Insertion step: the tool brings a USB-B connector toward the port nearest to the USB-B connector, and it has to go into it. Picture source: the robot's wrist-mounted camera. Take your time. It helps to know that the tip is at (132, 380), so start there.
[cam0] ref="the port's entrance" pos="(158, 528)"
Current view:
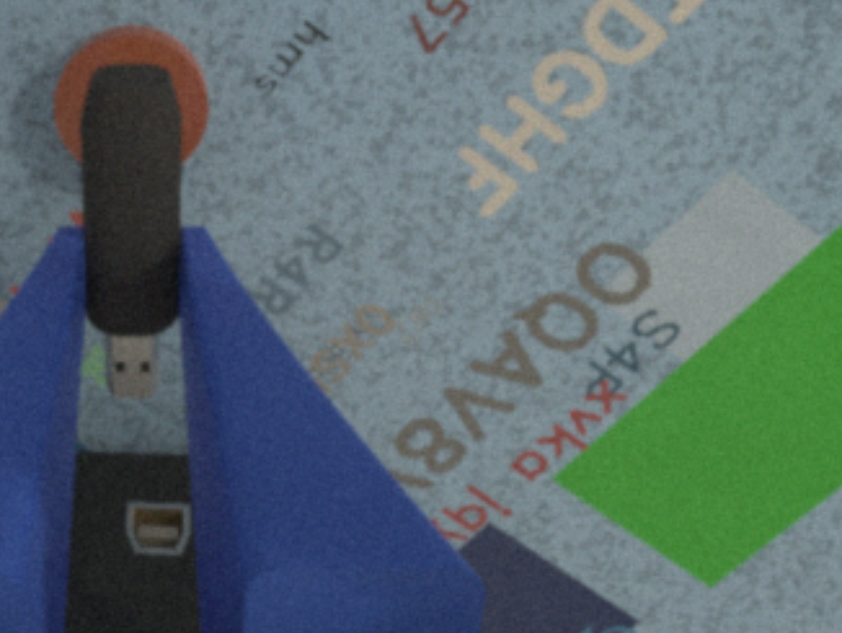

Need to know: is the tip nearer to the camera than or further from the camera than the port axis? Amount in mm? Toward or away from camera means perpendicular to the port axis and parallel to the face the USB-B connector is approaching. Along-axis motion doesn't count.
4 mm nearer
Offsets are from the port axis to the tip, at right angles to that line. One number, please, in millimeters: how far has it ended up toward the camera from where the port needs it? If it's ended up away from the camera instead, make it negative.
+4 mm
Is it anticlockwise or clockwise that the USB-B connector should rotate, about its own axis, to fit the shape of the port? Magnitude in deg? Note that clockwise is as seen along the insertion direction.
2.4° clockwise
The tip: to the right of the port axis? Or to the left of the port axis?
Left
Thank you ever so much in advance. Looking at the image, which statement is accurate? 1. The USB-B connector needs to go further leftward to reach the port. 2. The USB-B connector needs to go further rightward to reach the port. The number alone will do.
2
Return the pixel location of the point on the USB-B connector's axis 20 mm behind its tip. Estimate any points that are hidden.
(132, 265)
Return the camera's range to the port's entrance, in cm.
15.3 cm
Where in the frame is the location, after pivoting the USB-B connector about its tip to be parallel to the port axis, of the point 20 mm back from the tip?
(132, 260)
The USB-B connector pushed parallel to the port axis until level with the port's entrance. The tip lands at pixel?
(132, 549)
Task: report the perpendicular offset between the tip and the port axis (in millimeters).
6
